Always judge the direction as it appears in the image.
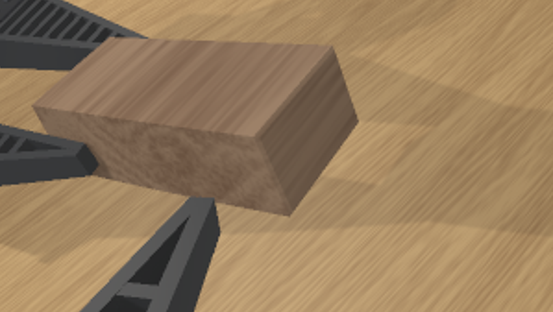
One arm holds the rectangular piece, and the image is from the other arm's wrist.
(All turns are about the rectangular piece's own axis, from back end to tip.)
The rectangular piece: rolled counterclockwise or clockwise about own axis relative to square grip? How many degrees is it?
Clockwise, 7°
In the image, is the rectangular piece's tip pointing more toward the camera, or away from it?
Toward
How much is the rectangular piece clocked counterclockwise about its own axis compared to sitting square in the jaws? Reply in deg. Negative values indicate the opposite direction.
-7
